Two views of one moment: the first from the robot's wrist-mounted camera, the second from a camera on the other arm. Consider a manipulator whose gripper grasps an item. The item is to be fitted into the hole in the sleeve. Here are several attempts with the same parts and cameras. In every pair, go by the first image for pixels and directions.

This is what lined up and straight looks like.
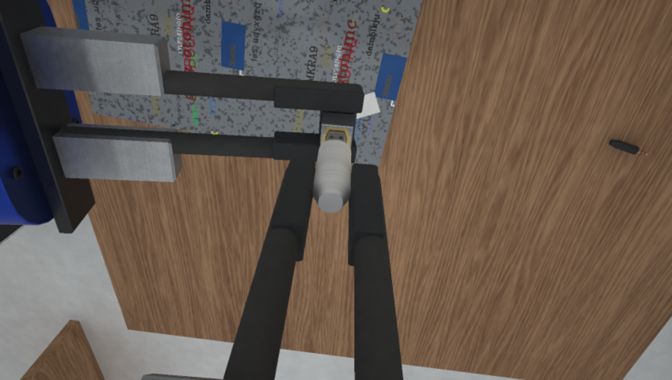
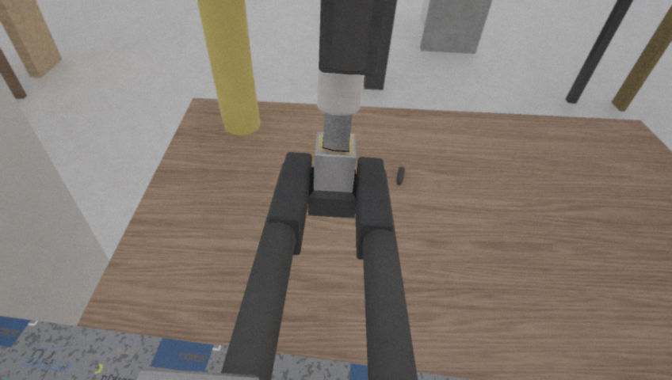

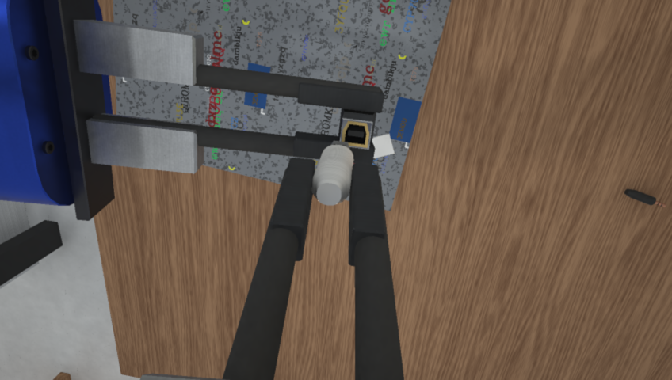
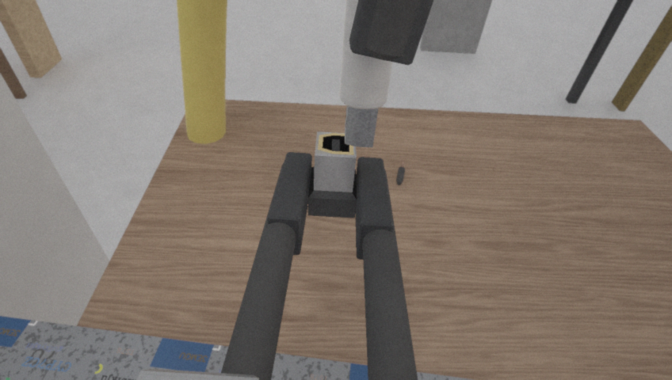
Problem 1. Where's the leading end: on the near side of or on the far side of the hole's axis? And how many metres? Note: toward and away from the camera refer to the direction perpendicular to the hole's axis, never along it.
far side, 0.0061 m

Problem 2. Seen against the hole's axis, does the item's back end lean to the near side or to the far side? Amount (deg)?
0°

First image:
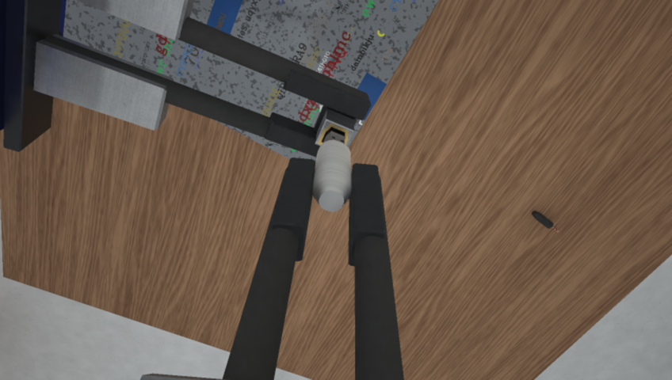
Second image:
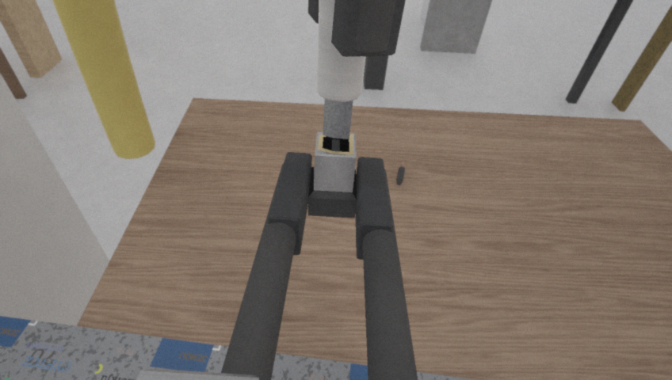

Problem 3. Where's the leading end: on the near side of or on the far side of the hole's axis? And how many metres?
near side, 0.0001 m

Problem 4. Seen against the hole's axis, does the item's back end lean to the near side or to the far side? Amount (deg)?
0°

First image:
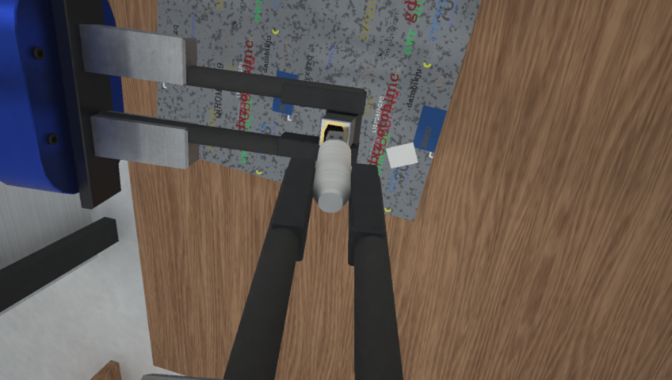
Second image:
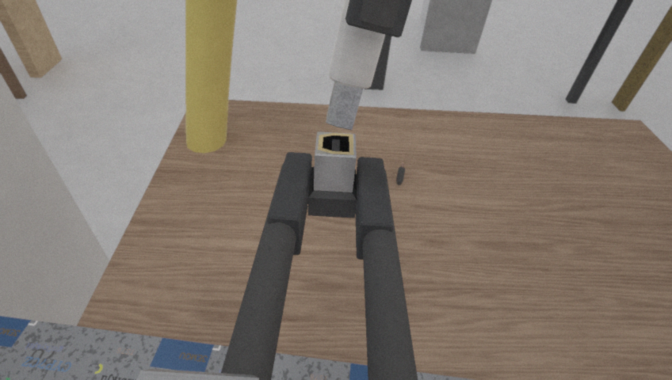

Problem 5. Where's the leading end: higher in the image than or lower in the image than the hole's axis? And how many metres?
lower, 0.0006 m

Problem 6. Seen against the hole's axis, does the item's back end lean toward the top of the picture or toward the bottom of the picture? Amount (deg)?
down, 11°
